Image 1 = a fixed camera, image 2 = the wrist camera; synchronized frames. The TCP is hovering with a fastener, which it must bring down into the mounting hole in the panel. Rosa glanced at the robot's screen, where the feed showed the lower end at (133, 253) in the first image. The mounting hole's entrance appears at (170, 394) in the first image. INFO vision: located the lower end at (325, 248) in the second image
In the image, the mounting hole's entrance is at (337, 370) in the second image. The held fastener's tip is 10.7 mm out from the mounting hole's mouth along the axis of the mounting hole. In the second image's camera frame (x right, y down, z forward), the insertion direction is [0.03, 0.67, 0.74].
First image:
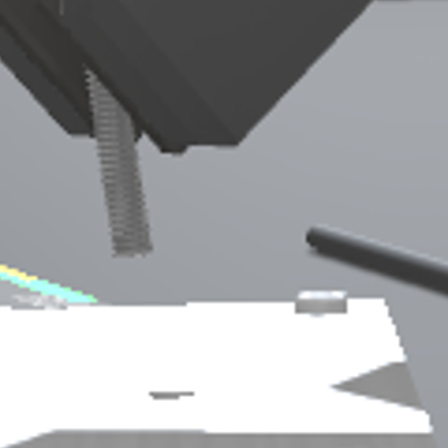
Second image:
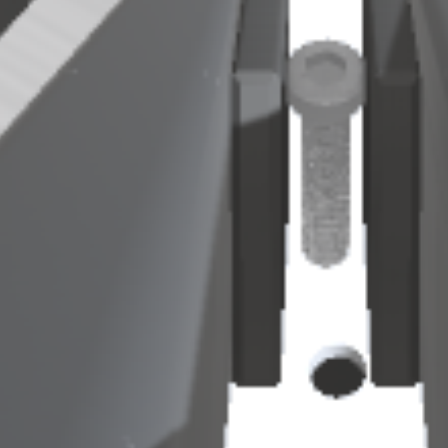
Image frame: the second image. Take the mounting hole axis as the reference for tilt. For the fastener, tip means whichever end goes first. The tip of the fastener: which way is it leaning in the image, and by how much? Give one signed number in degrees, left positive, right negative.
2°

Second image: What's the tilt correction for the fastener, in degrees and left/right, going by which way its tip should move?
2° right

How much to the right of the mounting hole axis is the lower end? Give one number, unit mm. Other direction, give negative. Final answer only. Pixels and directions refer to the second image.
-0.2

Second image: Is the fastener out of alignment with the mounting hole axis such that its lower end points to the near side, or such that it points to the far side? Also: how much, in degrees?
6° to the near side

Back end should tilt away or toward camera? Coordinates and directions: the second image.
toward

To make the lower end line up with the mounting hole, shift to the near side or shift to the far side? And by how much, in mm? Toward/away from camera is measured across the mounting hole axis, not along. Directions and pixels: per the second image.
2.9 mm to the near side
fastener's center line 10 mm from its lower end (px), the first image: (111, 115)
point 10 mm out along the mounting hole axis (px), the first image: (164, 259)
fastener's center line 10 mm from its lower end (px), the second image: (325, 150)
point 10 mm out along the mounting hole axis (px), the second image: (332, 297)
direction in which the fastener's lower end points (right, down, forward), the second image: [0.00, 0.74, 0.67]
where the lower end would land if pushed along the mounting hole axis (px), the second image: (331, 329)
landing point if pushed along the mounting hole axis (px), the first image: (140, 400)

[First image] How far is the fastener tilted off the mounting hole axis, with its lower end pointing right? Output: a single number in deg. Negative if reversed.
+6

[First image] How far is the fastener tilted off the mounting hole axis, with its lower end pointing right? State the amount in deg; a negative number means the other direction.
+6
